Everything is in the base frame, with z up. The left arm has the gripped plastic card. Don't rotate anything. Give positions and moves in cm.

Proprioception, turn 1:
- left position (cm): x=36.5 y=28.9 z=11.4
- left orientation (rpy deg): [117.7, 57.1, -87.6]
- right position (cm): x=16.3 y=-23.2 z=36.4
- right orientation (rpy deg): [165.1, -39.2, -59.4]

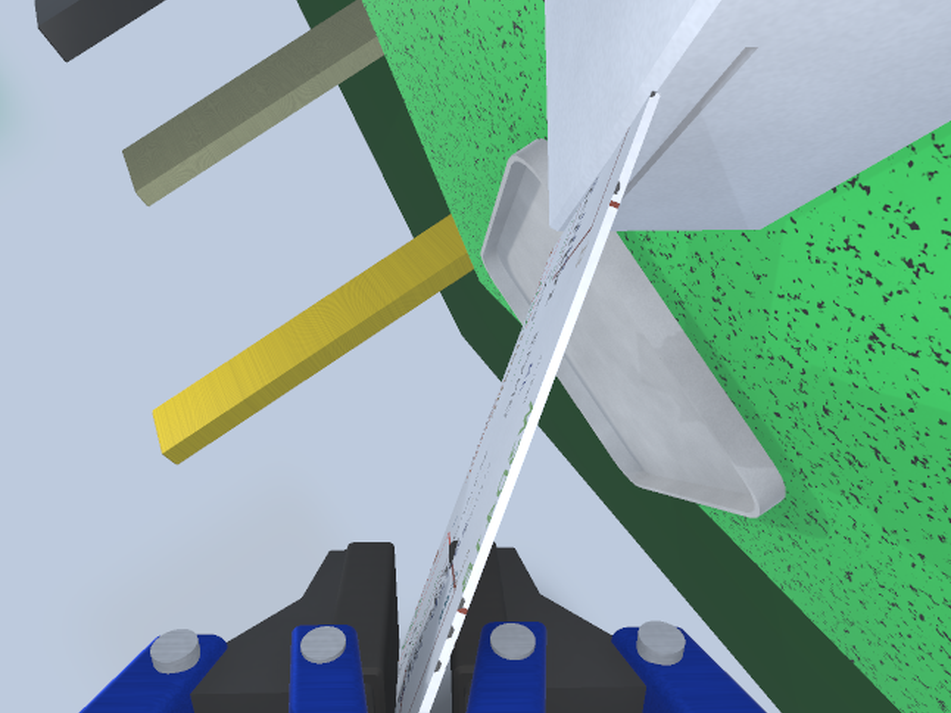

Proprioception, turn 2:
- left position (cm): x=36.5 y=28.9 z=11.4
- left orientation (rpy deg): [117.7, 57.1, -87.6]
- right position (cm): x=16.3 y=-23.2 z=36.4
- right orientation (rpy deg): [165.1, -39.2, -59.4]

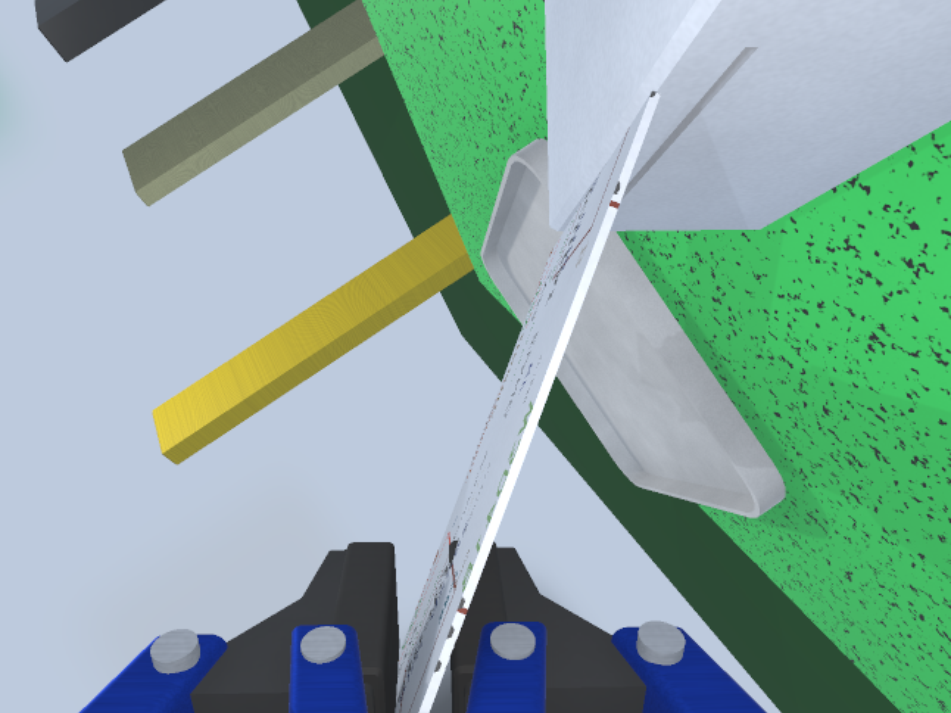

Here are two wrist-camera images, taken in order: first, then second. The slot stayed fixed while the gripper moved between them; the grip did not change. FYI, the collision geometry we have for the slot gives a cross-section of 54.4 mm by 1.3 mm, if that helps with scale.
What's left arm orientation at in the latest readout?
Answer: [117.7, 57.1, -87.6]
